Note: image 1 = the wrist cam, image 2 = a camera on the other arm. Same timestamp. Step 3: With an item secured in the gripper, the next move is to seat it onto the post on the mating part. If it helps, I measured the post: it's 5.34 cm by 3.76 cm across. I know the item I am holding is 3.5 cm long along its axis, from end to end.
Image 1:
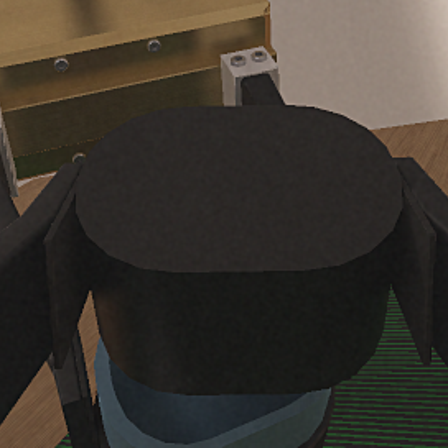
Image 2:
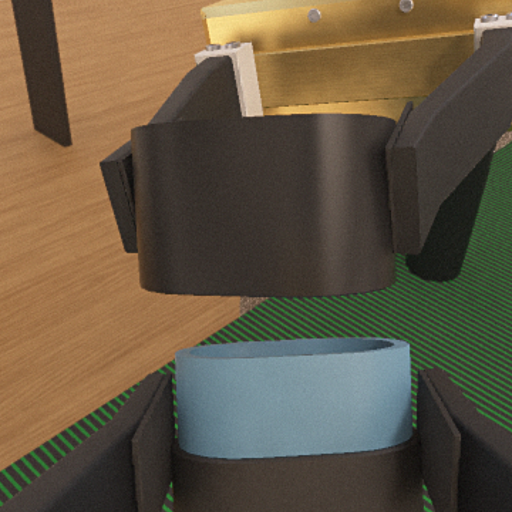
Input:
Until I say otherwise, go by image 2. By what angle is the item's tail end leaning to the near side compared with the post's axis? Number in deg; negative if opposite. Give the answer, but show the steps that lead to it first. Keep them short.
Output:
If it were straight, the item would be seen about 90° from end-on
It's seen about 82° from end-on
Its tail end leans 90 - 82 = 8° to the near side, so its leading end points to the far side
Answer: 8
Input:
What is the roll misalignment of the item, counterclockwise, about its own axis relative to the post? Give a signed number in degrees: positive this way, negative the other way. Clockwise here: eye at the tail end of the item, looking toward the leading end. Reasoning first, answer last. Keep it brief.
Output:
Across its leading end, its midline runs from [155, 280] to [394, 284]
Matched to the post, that would run from [139, 287] to [392, 277]
So it's rolled about 23° clockwise
Answer: -23
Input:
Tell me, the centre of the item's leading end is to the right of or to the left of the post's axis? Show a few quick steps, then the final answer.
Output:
Leading end at [267, 282], post at [291, 346]
Gap along the axis ≈ 15.3 mm
Pushed straight on, it lands at [270, 348]
Its miss has a component of 21.6 px left
Scale that way ≈ 4.33 px/mm
Offset = 21.6 / 4.33 = 5.0 mm
Answer: Left
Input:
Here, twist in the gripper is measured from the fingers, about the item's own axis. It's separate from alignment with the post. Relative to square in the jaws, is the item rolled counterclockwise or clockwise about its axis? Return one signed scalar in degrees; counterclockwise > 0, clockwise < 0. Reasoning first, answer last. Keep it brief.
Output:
Across its leading end, its midline runs from [155, 280] to [394, 284]
Square in the fingers, that would run from [155, 280] to [394, 284]
So it's rolled about 0°
Answer: 0
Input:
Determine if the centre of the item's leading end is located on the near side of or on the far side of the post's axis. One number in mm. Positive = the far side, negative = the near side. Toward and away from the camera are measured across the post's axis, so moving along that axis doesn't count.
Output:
-1.6
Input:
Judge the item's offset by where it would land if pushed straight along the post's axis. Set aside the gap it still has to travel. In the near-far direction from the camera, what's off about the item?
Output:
It's too near the camera.
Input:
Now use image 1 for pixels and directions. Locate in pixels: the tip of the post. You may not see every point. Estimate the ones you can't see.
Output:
[218, 349]
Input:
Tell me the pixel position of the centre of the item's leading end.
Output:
[240, 299]
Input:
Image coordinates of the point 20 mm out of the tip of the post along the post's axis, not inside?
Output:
[220, 301]
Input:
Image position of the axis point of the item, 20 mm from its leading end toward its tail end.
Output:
[239, 233]
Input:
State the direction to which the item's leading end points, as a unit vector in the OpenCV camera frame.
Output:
[0.03, 0.83, 0.56]
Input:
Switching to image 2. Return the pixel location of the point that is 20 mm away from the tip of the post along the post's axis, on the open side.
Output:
[288, 260]
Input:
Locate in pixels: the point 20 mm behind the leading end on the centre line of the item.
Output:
[265, 194]
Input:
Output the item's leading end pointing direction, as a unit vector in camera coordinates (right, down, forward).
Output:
[0.03, 0.99, 0.14]
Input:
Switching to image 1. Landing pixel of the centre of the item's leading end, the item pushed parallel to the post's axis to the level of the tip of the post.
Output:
[237, 336]
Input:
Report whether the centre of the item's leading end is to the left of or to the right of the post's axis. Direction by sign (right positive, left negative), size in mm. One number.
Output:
4.0
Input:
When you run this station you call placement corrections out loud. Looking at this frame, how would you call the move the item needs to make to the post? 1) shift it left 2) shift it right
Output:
1
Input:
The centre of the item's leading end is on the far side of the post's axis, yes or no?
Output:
Yes
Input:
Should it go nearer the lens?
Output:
Yes
